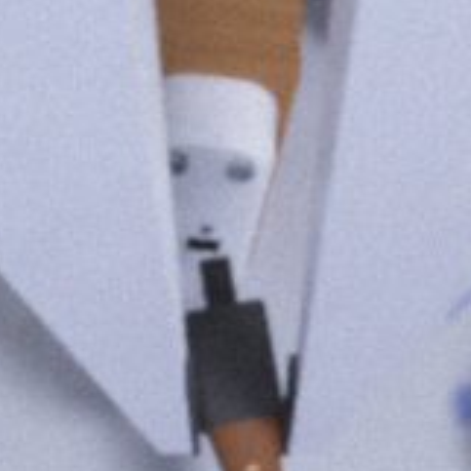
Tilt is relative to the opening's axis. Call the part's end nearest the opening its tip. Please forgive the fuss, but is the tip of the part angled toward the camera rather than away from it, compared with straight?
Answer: Yes

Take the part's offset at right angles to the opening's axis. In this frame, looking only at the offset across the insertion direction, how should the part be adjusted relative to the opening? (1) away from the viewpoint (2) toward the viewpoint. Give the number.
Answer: 1

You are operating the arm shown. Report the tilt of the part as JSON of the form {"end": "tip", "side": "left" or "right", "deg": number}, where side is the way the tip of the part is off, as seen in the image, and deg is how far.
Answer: {"end": "tip", "side": "left", "deg": 12.4}

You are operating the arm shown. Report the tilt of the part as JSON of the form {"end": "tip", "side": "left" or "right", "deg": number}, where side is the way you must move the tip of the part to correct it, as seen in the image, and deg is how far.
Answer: {"end": "tip", "side": "right", "deg": 12.4}

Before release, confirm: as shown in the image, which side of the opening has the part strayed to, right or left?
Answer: Right

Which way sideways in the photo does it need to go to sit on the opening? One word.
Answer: left
